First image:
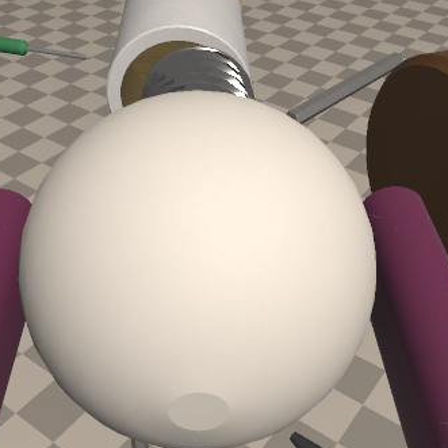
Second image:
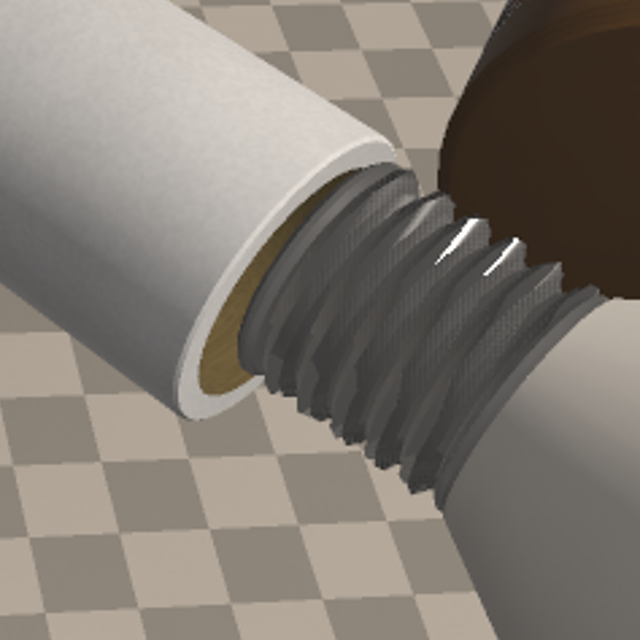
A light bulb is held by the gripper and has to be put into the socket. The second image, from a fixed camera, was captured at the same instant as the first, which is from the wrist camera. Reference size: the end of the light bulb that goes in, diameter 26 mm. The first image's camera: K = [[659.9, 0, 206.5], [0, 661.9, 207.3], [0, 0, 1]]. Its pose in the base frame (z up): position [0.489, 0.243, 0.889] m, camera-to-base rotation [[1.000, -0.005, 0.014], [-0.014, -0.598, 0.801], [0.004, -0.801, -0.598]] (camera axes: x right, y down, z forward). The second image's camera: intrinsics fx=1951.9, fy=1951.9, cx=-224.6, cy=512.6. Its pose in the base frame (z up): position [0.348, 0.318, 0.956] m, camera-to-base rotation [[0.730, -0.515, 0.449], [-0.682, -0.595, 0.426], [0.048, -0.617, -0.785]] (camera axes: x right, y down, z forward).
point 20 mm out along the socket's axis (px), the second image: x=453, y=399
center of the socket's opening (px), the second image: x=288, y=285
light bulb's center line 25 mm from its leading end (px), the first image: x=197, y=154
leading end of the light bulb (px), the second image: x=314, y=265
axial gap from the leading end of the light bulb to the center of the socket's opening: 0.1 mm
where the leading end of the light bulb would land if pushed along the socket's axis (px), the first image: x=197, y=95
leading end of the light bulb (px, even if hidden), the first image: x=197, y=95
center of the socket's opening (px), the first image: x=179, y=96
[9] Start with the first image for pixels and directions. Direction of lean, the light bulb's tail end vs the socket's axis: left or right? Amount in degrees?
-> 0.0°
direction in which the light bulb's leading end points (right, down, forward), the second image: [-0.68, -0.59, 0.43]
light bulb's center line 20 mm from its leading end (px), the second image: x=480, y=377
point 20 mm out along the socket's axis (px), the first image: x=177, y=141
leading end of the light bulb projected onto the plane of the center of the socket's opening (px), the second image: x=313, y=265
